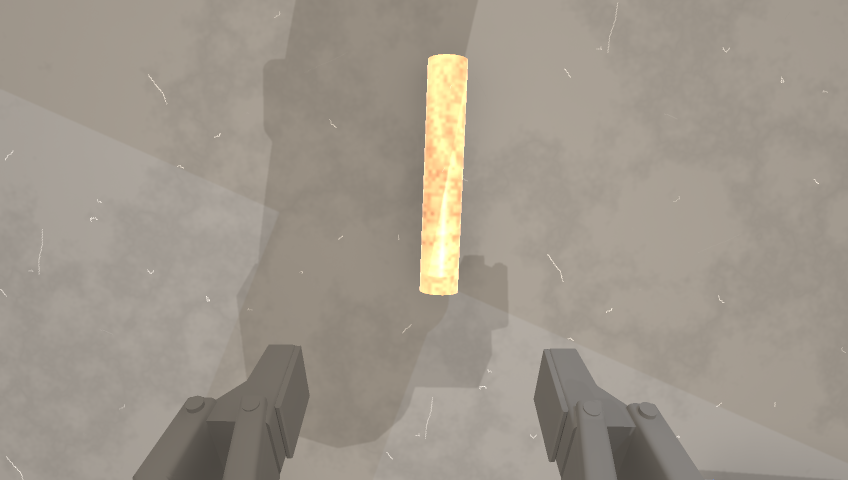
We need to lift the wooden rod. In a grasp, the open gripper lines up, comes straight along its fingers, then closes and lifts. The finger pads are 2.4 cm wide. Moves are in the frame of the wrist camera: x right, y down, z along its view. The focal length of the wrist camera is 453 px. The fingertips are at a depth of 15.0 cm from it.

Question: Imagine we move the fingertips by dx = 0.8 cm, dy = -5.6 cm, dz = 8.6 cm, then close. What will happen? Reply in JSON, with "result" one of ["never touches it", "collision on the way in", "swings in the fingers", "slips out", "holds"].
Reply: {"result": "holds"}

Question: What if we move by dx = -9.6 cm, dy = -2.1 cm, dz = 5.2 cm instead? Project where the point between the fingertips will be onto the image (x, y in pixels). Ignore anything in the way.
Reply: (207, 291)

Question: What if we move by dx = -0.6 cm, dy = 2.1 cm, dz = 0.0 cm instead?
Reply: (404, 434)
